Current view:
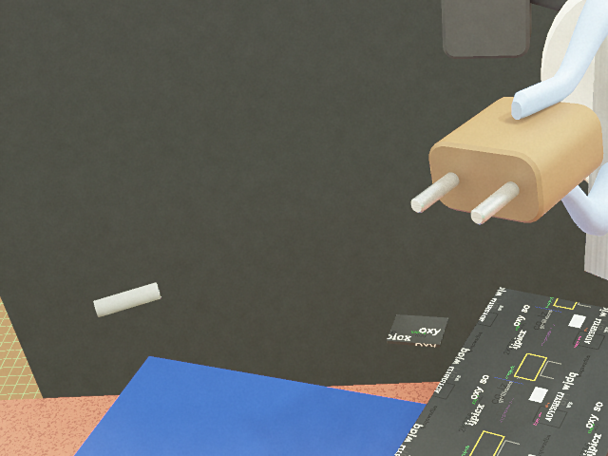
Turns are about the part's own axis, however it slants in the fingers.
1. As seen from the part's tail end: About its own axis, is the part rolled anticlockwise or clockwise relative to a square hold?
Clockwise
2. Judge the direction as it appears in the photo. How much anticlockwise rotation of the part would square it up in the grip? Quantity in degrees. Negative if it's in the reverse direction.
-5.5
